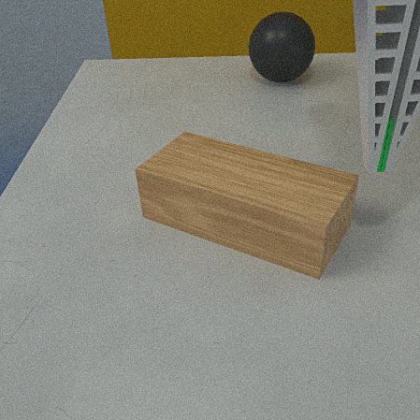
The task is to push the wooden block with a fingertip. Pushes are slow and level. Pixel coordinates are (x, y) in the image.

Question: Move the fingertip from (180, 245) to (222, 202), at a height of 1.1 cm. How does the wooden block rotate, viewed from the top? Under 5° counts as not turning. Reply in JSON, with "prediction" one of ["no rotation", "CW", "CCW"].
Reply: {"prediction": "CW"}
